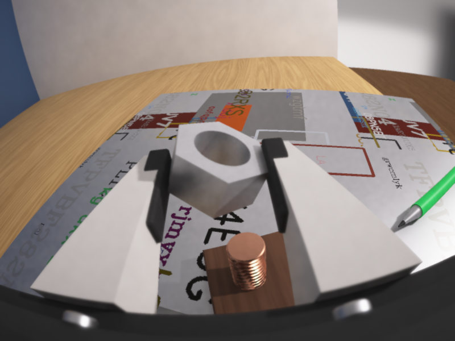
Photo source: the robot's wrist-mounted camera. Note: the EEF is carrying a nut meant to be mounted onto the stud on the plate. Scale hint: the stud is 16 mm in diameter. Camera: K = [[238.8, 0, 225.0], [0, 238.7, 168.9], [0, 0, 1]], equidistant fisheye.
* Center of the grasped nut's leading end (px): (210, 181)
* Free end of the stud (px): (245, 245)
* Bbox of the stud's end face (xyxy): [227, 232, 263, 260]
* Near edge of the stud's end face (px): (248, 260)
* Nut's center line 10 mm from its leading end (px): (219, 156)
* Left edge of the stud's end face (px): (227, 248)
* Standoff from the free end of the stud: 32.7 mm
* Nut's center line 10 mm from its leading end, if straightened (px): (204, 154)
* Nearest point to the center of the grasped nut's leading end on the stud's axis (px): (237, 179)
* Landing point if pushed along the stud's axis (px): (224, 247)
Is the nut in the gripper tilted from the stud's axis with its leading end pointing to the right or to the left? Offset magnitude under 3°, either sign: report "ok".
Left
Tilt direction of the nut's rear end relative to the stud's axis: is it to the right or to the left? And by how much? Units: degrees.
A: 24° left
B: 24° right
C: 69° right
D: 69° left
B
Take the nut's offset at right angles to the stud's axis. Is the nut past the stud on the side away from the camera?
Yes
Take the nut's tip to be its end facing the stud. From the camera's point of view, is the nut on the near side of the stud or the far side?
The far side.
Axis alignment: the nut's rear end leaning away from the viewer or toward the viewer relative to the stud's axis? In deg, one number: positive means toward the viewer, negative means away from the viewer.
9
